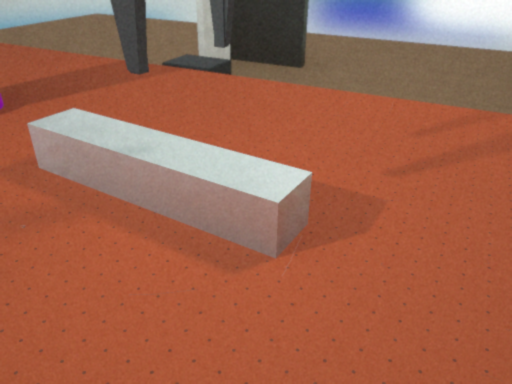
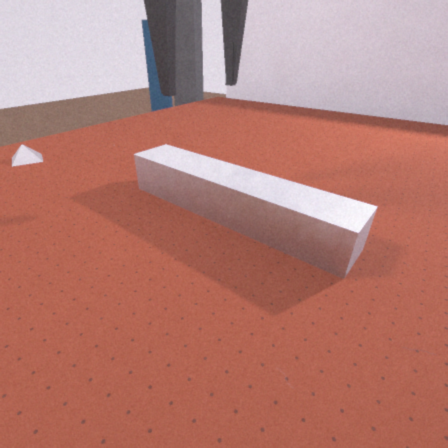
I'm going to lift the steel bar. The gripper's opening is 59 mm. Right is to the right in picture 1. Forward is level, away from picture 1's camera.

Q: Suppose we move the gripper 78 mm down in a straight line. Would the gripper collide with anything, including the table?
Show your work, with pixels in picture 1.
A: Path of the gripper's tip: [185, 58] to [195, 197]
Height above the table: 86 mm to 7 mm
Nothing is in the way.
Answer: No.
